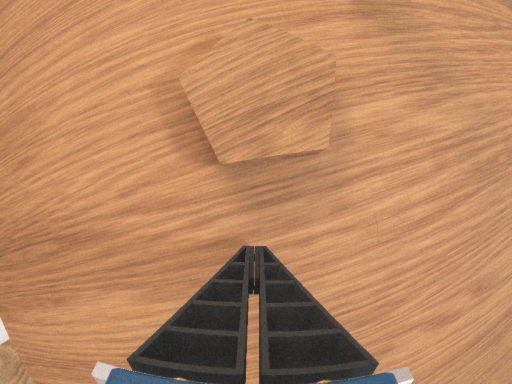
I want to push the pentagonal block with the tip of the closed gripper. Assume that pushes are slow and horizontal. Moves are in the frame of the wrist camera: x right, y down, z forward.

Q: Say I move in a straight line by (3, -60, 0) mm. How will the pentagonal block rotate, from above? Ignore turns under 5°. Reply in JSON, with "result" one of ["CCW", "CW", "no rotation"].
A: {"result": "no rotation"}

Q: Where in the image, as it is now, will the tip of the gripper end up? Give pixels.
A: (260, 138)

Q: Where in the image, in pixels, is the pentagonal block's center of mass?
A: (262, 93)

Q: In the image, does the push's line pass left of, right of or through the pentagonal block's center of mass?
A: Through it
